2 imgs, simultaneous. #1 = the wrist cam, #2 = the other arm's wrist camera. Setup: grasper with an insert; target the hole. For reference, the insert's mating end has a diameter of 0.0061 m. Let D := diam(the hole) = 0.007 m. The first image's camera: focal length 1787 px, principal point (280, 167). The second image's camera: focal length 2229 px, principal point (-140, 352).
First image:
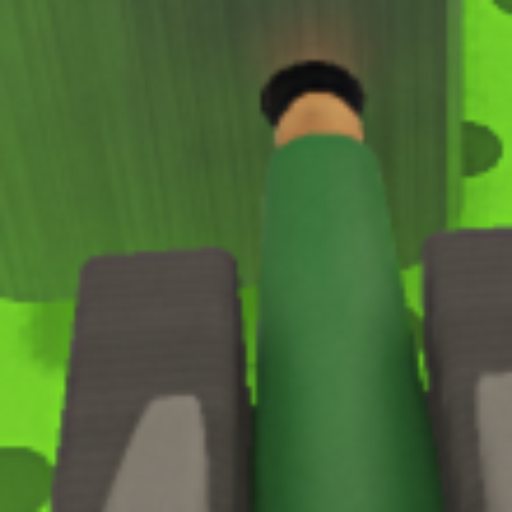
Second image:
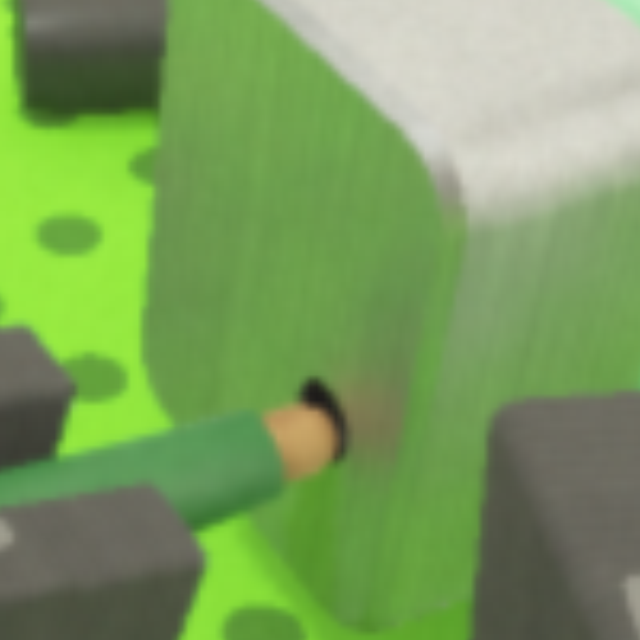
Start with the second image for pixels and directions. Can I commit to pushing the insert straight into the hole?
Not yet. Move the insert 1.0 mm toward the top of the picture and 0.7 mm toward the viewer. Then slide it straight in.

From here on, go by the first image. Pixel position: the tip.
(318, 113)

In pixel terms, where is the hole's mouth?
(312, 100)

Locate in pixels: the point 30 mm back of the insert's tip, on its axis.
(342, 443)

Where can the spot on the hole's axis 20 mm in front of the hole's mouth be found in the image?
(326, 306)

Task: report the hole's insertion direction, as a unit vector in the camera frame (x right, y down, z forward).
[-0.03, -0.70, 0.72]

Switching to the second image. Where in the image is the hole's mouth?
(323, 420)

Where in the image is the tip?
(322, 433)

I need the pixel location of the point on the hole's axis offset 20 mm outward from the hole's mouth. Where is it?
(117, 490)

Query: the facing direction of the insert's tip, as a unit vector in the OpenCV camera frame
[0.91, -0.28, 0.30]

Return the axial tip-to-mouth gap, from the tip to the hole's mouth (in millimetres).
0.2 mm

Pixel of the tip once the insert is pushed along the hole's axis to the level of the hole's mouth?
(323, 432)

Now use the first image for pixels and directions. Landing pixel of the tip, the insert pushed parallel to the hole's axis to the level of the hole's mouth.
(318, 112)

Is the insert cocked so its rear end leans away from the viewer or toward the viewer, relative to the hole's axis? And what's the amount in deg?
0°
